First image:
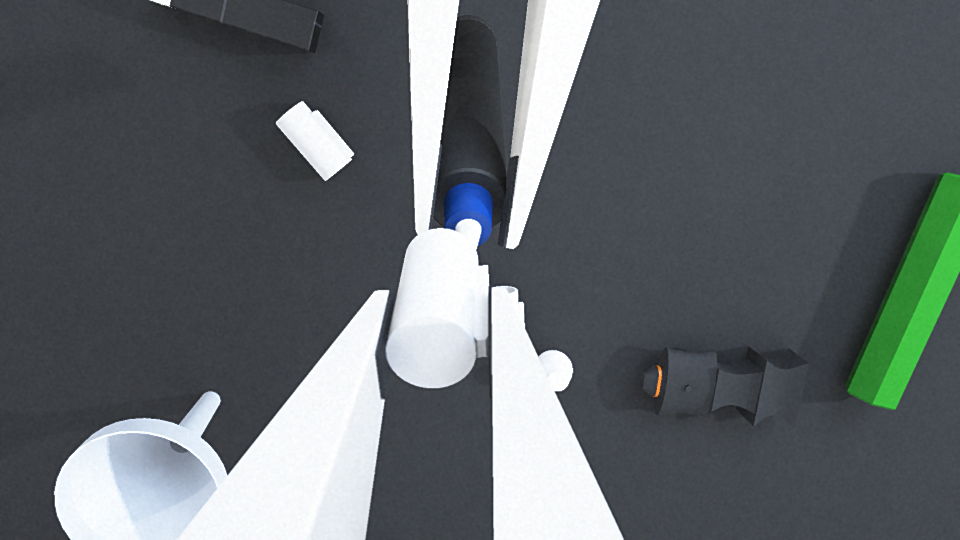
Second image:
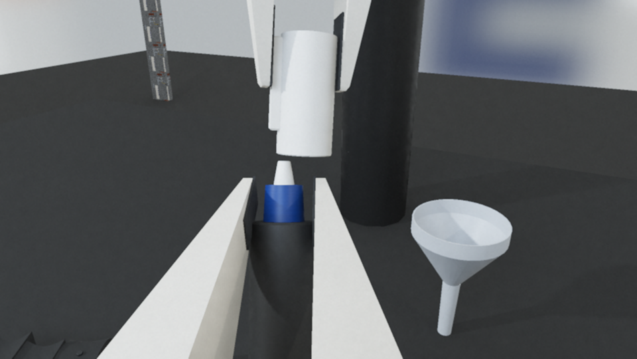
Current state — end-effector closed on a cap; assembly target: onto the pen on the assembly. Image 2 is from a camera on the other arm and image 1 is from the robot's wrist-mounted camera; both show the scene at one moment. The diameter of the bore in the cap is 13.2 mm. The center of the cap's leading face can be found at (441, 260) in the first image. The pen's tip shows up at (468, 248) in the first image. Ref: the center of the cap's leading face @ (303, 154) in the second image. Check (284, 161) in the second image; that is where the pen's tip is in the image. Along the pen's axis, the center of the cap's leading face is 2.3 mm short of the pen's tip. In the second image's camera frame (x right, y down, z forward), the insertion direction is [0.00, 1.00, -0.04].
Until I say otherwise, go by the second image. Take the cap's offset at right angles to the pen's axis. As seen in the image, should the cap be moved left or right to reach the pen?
Left
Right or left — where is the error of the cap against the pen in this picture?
Right
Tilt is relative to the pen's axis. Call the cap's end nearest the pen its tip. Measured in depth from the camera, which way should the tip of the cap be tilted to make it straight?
Toward the camera
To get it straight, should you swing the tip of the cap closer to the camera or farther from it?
closer
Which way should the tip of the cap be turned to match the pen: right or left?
Right
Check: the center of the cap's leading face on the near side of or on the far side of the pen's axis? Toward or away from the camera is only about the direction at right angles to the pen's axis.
far side
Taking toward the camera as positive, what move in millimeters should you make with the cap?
2.1 mm
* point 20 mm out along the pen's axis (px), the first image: (468, 312)
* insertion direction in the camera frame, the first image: [-0.02, -0.66, 0.75]
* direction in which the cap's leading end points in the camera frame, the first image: [0.00, -0.51, 0.86]
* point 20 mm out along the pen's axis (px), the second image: (284, 91)
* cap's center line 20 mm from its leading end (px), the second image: (307, 83)
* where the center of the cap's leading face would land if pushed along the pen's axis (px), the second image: (303, 162)
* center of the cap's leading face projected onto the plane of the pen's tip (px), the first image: (441, 253)
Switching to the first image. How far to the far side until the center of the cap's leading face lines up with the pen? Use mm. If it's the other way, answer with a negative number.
-1.7
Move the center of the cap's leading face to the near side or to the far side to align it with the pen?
near side
